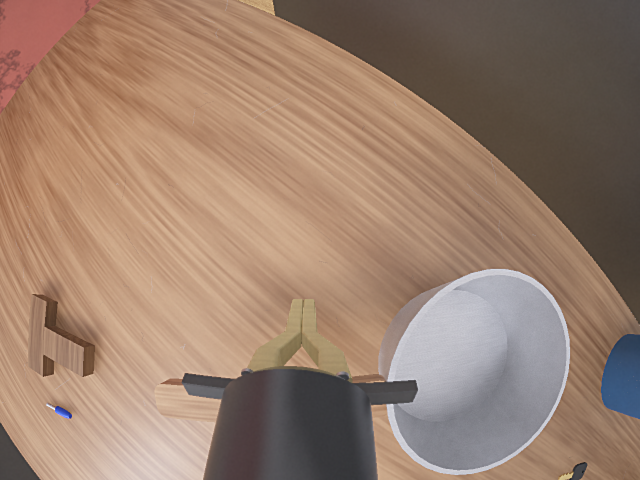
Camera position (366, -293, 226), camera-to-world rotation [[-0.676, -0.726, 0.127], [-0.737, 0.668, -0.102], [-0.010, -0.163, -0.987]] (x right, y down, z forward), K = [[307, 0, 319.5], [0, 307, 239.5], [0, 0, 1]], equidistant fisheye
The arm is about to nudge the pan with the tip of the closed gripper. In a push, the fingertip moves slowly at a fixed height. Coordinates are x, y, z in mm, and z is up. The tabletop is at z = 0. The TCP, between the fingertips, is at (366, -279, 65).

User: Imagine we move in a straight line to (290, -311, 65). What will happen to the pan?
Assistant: It slides along with almost no turn.

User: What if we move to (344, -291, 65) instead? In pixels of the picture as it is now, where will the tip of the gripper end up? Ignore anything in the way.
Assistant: (348, 324)

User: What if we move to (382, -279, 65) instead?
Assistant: (283, 285)

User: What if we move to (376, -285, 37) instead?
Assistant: (302, 286)
